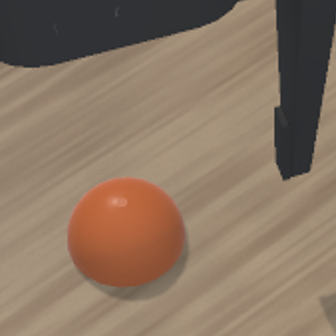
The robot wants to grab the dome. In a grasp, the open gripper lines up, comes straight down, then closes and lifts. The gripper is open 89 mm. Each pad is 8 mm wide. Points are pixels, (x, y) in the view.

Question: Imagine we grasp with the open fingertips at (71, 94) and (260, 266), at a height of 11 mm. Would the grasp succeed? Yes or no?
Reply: No
